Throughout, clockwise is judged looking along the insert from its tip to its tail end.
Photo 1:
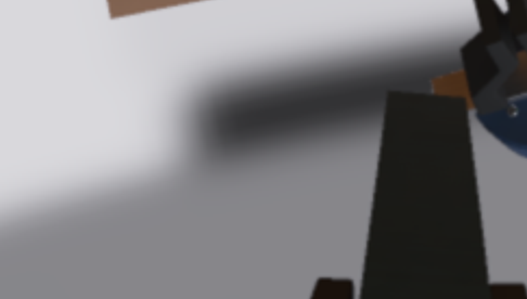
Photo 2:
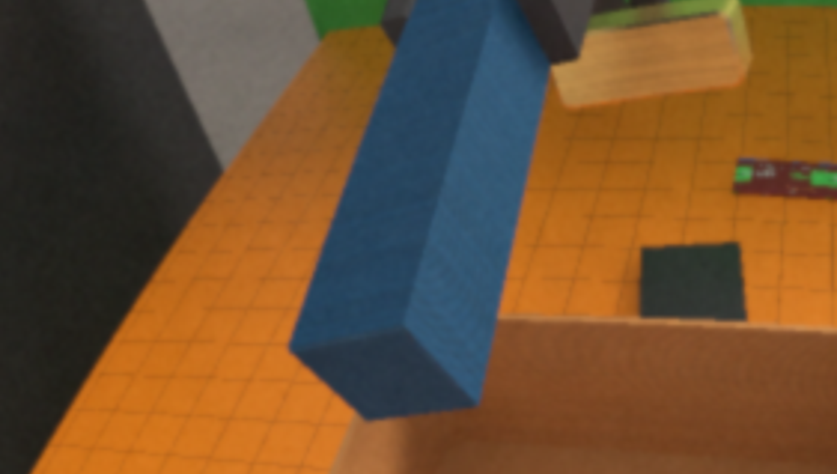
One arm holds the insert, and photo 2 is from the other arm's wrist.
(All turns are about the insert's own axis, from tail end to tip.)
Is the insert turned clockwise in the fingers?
No
